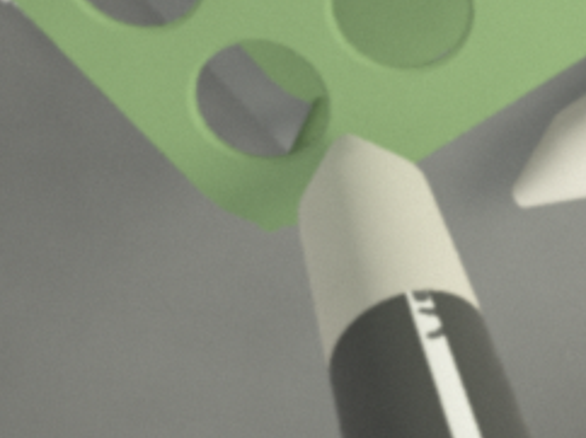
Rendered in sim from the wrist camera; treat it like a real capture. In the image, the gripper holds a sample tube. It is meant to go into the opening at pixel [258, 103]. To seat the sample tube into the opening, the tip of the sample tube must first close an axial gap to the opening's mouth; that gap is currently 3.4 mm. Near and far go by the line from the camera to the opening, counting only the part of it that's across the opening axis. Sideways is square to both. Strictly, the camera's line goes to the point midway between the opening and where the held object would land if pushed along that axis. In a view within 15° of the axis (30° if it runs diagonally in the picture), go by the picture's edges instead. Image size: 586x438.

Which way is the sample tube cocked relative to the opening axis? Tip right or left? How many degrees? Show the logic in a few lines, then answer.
Tip at (346, 147)
50 mm back along its center line: (404, 334)
If it were straight, that would be at (272, 337)
The difference has a component of 118.2 px right
At about 7.25 px/mm, that's 118.2 / 7.25 = 16.3 mm
Its tail end leans asin(16.3 / 50) = 19° that way, so its tip points left
=> 19 deg left
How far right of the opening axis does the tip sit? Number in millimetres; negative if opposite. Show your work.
Tip at (346, 147), opening at (258, 103)
Gap along the axis ≈ 3.4 mm
Pushed straight in, it lands at (349, 137)
Its miss has a component of 96.7 px right
Scale that way ≈ 5.52 px/mm
Offset = 96.7 / 5.52 = 17.5 mm
=> 17.5
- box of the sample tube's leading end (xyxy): [331, 134, 361, 160]
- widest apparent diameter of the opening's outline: 135 px
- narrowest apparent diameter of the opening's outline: 113 px
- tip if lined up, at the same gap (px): (253, 112)
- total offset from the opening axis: 17.6 mm
